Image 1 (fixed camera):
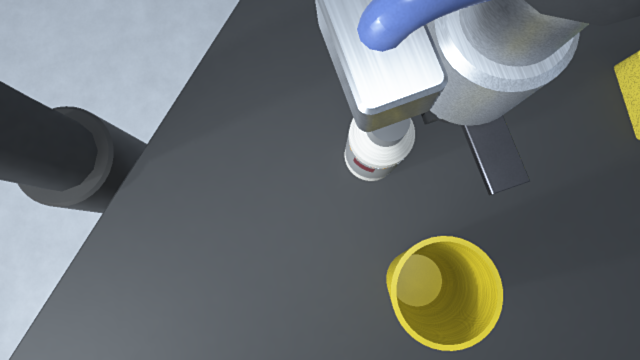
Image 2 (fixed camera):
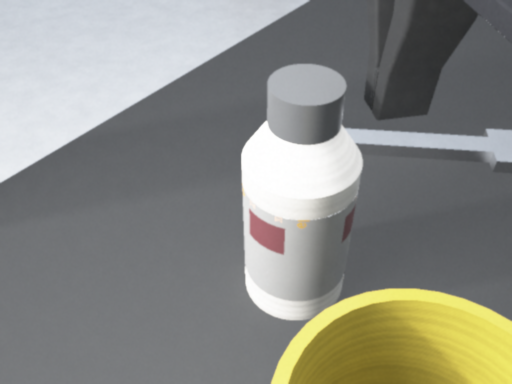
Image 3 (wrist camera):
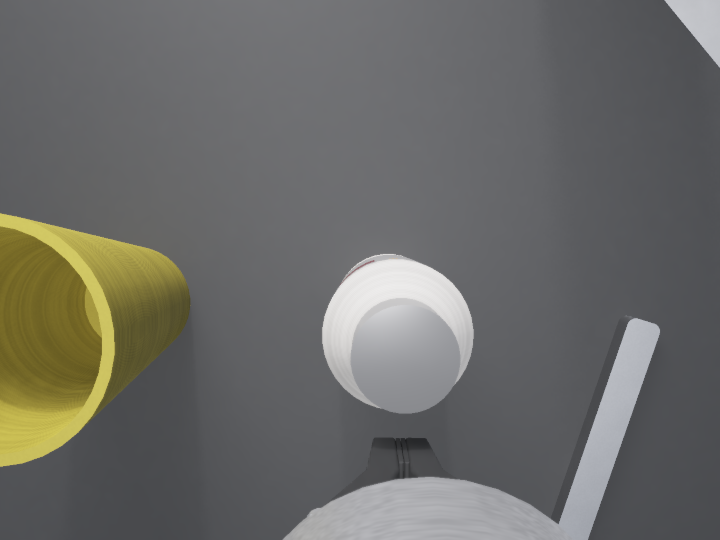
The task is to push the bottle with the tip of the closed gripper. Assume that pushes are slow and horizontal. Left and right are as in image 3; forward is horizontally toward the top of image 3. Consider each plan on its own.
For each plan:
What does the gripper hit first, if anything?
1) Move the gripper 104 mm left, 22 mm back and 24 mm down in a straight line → Nothing
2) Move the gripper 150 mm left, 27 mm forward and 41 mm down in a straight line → The cup
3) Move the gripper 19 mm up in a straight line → Nothing
